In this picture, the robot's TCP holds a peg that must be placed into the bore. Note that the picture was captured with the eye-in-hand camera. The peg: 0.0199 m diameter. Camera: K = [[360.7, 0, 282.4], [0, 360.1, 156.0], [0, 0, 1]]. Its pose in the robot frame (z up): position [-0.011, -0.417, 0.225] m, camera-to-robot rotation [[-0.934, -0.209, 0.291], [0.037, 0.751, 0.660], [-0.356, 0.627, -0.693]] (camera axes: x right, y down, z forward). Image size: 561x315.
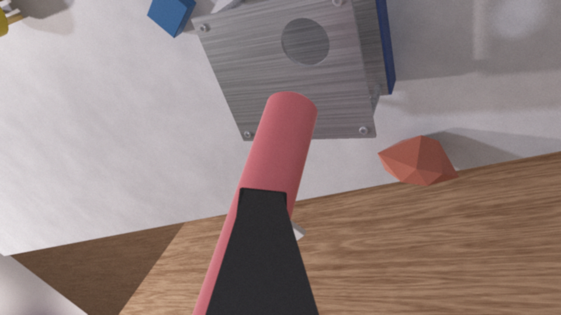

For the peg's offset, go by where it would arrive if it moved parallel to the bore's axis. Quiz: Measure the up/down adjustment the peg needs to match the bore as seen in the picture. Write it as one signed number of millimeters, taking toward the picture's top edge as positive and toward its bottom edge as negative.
+3 mm
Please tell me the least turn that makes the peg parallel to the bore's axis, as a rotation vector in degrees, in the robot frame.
[18, 5, 0]
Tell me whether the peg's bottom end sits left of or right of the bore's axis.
right
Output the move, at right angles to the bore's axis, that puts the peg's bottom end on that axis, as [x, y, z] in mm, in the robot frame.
[11.1, -3.2, 0.0]
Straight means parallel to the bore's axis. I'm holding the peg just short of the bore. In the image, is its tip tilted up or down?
Up
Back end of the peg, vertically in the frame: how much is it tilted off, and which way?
17°, down
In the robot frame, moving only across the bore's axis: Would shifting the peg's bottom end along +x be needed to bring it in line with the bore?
yes
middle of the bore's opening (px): [304, 43]
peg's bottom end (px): [293, 105]
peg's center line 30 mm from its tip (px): [273, 172]
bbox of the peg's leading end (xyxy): [273, 91, 313, 118]
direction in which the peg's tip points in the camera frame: [0.25, -0.84, 0.48]
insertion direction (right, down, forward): [0.36, -0.63, 0.69]
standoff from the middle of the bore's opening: 47 mm
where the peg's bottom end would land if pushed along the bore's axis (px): [326, 52]
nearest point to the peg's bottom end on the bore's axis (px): [266, 93]
